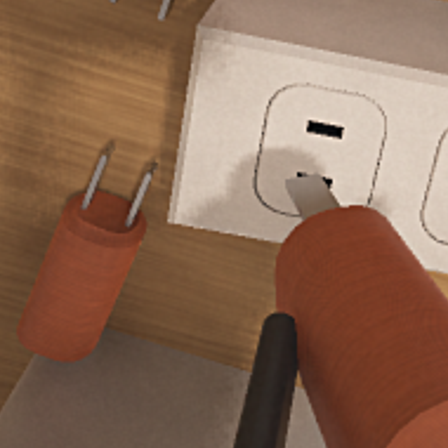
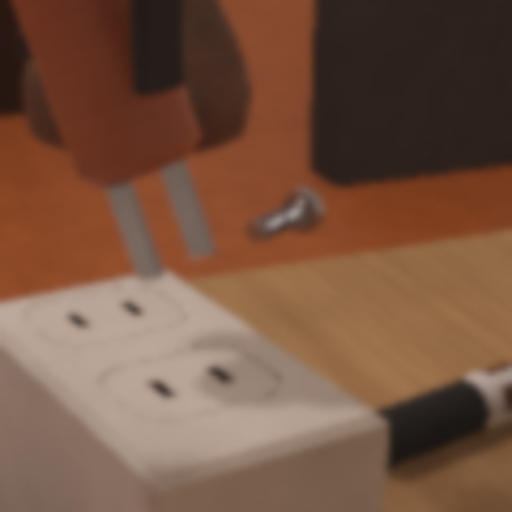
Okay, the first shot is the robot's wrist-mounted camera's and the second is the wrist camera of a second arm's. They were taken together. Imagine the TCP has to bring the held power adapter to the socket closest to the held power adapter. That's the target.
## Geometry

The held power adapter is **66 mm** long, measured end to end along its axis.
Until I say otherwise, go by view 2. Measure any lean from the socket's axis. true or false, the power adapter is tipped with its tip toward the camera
true
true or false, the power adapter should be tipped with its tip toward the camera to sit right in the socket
false
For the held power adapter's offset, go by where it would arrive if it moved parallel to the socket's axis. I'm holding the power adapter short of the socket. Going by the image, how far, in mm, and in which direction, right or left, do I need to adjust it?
2.2 mm, right
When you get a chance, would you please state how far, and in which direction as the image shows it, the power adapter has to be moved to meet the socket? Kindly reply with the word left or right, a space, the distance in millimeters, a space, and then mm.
right 2.2 mm
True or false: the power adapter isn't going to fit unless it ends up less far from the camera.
False
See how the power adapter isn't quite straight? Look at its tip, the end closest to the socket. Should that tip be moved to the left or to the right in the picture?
Left
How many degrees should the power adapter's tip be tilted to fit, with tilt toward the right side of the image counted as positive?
-19°
